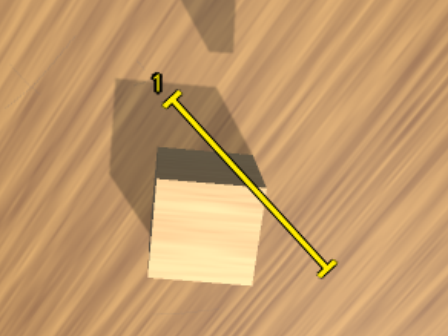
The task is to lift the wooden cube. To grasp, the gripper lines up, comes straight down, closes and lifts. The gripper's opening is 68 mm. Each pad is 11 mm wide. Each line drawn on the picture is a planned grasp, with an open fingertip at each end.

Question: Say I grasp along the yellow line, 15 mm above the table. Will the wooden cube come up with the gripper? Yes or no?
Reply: No
